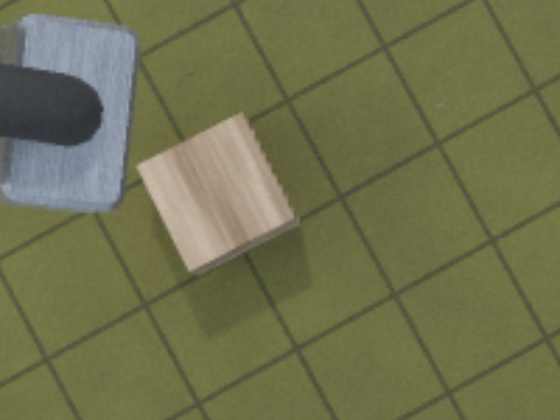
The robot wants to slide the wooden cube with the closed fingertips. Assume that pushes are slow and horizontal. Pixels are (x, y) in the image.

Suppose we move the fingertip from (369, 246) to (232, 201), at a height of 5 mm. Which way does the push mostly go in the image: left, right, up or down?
left

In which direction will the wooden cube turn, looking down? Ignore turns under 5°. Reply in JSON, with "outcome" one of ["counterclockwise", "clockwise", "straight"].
{"outcome": "straight"}
